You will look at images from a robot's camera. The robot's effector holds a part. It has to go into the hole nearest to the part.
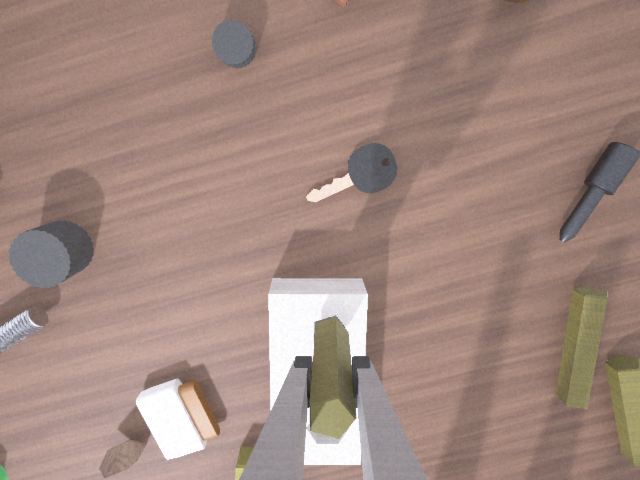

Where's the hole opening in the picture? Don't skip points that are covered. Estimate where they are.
[329, 332]
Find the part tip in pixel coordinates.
[330, 332]
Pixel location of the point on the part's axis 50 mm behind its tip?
[330, 396]
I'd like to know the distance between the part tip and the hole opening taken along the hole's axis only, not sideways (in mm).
4.2 mm
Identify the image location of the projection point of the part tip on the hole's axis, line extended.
[330, 336]
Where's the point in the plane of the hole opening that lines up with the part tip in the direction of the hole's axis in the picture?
[330, 328]
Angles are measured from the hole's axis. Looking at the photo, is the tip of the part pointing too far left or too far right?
It's pointing too far right.
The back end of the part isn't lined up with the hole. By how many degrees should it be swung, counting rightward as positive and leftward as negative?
+3°
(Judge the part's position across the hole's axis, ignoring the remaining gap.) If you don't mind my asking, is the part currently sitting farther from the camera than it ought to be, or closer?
closer
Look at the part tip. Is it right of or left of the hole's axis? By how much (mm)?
Right, 0.4 mm
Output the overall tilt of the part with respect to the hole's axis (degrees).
3°
